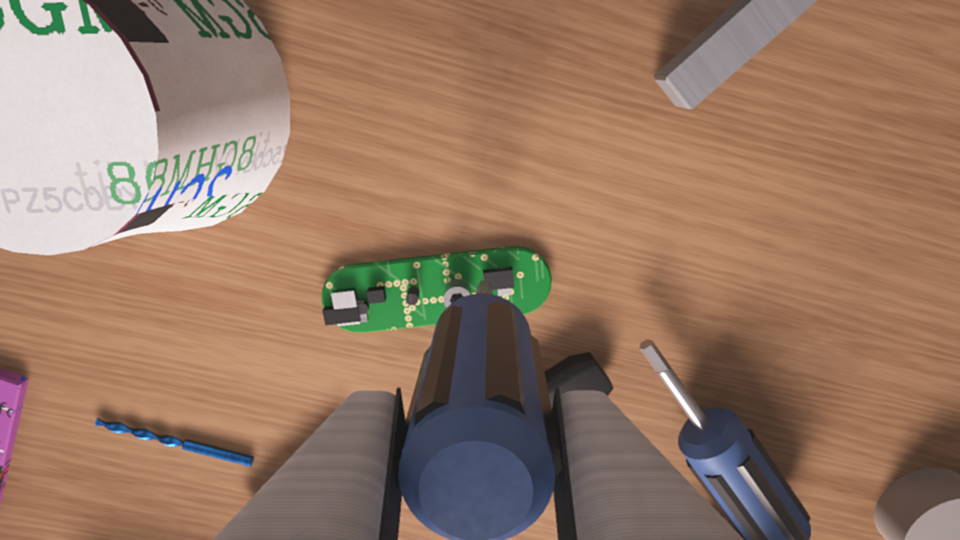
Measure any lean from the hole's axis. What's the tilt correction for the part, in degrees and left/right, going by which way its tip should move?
2° left
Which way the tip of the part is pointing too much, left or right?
It points too much to the right.
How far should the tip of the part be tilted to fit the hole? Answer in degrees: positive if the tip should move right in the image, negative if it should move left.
-2°
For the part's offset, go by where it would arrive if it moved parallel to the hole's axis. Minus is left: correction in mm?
-7.6 mm
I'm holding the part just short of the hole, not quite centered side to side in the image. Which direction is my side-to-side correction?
Leftward.
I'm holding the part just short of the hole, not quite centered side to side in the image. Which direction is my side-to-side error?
Rightward.
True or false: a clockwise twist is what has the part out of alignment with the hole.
True
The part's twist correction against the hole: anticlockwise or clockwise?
The twist correction is anticlockwise.
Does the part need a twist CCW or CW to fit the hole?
It needs a 6° twist CCW.
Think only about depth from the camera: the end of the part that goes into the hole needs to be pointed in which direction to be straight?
Toward the camera
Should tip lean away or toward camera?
toward
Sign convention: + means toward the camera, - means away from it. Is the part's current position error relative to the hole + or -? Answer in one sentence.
The error is +.
